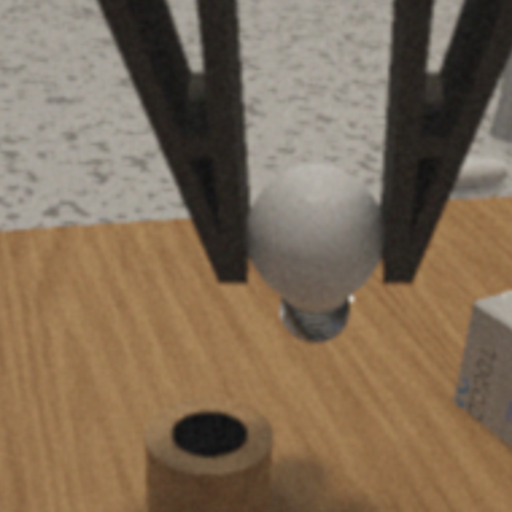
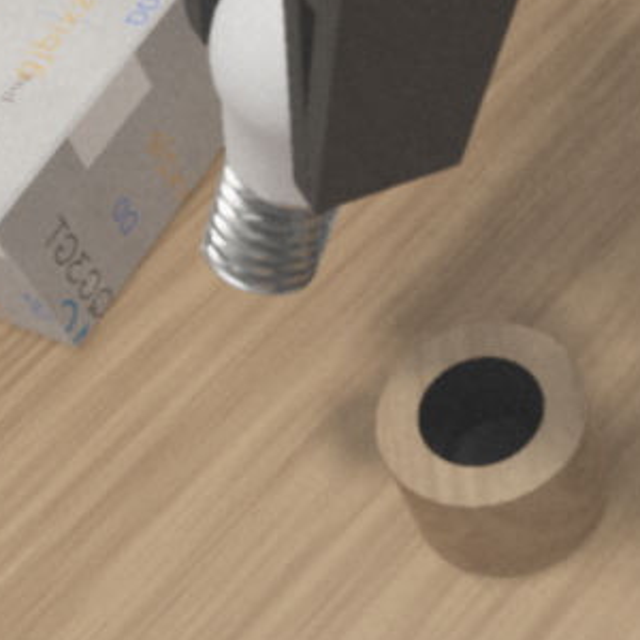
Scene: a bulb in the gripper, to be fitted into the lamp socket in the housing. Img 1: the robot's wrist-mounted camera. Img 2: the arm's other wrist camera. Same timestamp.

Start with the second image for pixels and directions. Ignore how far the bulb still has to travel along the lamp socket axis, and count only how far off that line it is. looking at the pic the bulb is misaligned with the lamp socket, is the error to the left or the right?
to the left
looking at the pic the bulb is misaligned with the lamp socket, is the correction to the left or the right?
to the right
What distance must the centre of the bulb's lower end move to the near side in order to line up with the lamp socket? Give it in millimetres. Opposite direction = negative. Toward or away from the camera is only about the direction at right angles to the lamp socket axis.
+15.0
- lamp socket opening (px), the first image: (209, 433)
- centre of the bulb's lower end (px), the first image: (315, 314)
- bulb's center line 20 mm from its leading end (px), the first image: (315, 253)
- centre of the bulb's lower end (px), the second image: (258, 258)
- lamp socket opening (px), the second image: (480, 410)
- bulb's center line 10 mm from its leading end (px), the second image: (283, 180)
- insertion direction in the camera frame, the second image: [0.28, 0.61, 0.74]
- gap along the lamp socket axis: 17.8 mm
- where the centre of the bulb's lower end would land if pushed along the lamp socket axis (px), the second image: (310, 359)
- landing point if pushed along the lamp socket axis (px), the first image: (307, 399)
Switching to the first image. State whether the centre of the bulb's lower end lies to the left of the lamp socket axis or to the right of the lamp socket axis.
right
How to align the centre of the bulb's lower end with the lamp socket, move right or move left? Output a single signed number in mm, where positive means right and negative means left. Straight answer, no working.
-16.8
